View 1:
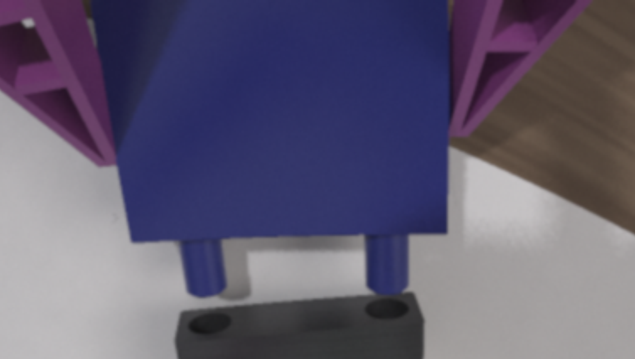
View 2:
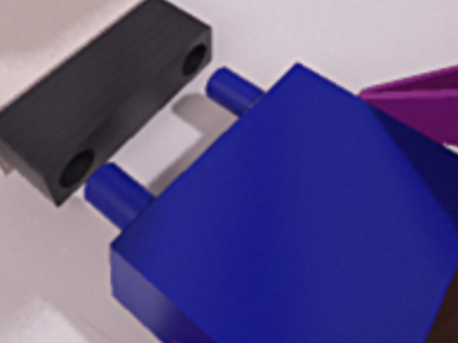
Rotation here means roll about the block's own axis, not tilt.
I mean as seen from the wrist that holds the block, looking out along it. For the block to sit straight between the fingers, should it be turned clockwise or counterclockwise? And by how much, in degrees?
Counterclockwise, 9°
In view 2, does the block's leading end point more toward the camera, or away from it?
Away
